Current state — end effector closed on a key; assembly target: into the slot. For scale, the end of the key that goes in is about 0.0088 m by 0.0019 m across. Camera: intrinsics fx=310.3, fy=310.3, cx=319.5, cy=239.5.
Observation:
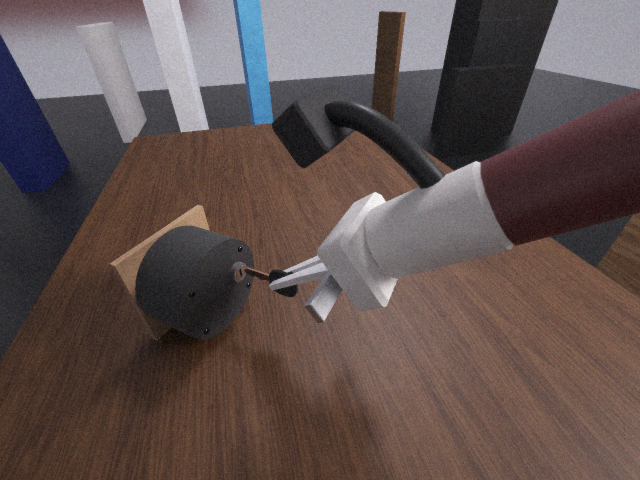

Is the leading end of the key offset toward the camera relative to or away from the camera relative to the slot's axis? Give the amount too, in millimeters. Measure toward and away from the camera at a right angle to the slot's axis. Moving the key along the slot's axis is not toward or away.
Toward, 4.7 mm
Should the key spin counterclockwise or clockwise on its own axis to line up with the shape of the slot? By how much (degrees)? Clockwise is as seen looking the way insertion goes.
Unclear from this view: somewhere between 7 deg clockwise and 38 deg counterclockwise. A closer look or another angle would help.
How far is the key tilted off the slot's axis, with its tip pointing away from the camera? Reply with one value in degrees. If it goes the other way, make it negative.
0
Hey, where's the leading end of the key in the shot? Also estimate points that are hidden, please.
[244, 270]
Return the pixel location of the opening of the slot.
[240, 272]
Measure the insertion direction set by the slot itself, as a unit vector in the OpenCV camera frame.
[-0.90, -0.25, 0.35]
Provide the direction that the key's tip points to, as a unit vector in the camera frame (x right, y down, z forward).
[-0.90, -0.25, 0.35]
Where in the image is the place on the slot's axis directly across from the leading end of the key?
[246, 274]
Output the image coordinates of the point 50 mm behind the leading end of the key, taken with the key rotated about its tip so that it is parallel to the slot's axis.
[292, 286]
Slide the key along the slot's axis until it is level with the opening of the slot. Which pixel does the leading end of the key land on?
[239, 268]
